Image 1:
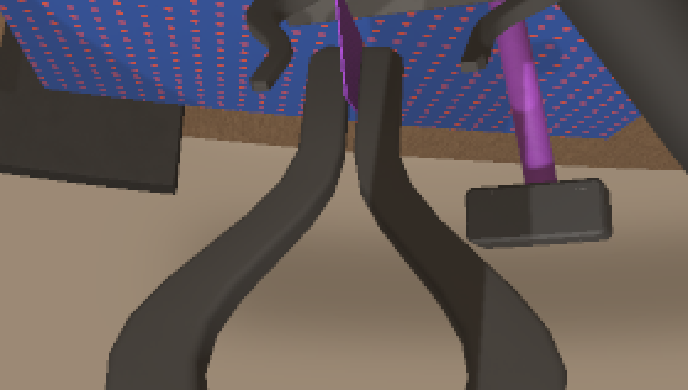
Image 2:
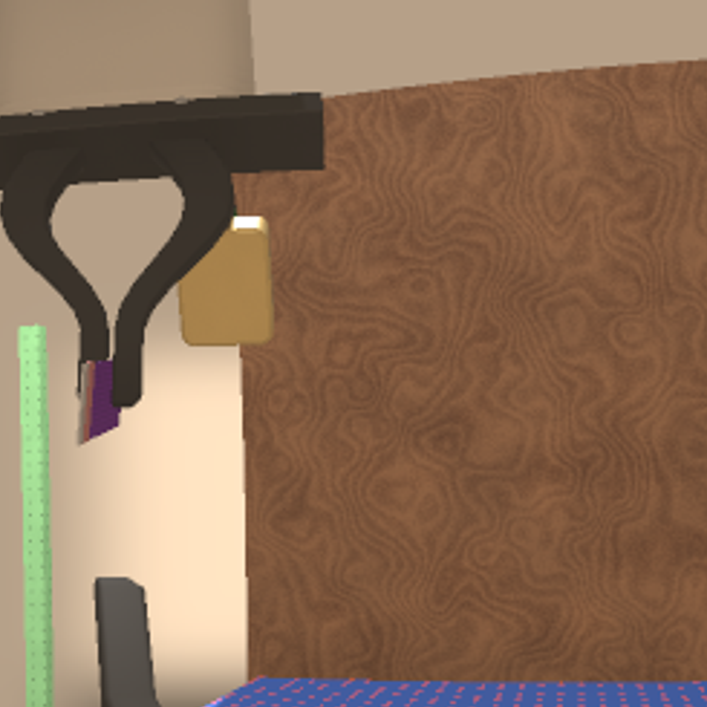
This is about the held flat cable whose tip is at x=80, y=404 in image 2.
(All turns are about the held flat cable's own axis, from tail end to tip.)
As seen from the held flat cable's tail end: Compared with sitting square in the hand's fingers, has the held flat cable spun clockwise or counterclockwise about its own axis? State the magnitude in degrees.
counterclockwise, 7 degrees
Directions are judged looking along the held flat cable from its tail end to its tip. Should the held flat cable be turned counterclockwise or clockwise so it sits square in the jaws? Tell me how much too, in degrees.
clockwise, 7 degrees
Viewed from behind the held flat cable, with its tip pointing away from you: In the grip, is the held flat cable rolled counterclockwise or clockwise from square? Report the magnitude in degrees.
counterclockwise, 7 degrees
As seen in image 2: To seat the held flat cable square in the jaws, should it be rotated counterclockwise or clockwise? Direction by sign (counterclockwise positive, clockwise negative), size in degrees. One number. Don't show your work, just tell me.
7
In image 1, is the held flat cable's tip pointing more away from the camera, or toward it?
away
